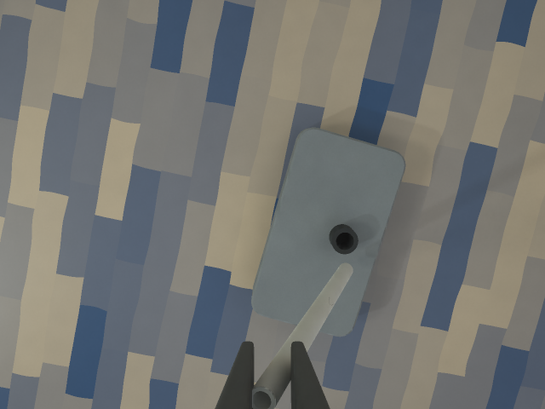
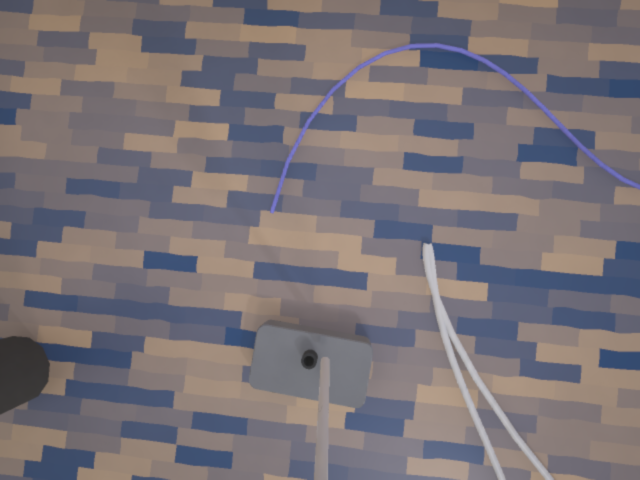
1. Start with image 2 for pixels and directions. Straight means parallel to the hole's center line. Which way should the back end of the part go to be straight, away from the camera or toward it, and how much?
Toward the camera, 16 degrees.
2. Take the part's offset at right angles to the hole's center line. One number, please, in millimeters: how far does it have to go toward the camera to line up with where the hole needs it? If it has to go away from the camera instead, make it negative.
-4.9 mm
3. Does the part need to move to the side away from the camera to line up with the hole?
Yes
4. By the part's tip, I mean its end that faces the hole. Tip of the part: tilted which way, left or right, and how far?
6° to the left
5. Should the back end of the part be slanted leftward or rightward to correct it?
It should be slanted leftward.
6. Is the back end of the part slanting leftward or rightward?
It slants rightward.
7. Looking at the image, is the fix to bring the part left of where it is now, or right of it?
The fix is to bring it left.
